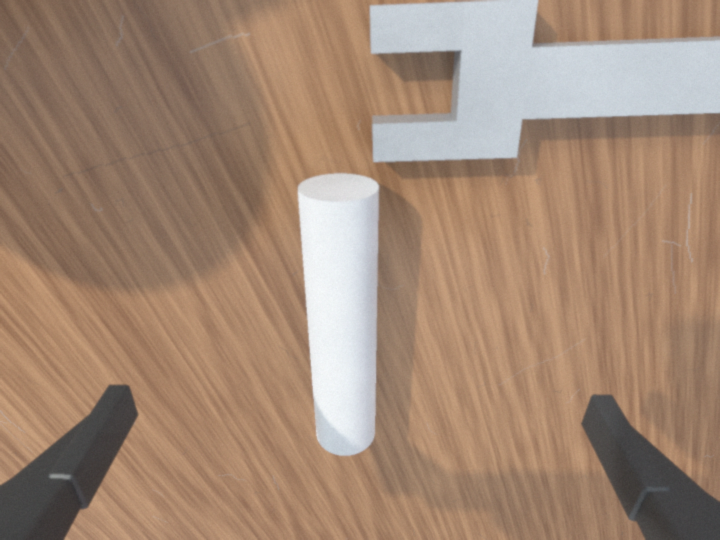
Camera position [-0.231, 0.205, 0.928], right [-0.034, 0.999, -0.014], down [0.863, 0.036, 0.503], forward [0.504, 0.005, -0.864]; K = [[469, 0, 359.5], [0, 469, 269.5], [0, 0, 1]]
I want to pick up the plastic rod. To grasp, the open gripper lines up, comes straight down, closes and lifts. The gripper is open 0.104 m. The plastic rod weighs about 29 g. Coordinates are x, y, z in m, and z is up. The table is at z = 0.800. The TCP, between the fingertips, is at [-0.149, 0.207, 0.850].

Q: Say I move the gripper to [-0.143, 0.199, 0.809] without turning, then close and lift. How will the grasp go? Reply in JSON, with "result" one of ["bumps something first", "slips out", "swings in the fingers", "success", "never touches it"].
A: {"result": "success"}

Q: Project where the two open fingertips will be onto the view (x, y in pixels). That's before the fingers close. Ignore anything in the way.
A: [169, 316] and [500, 322]

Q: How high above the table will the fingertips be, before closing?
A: 0.009 m
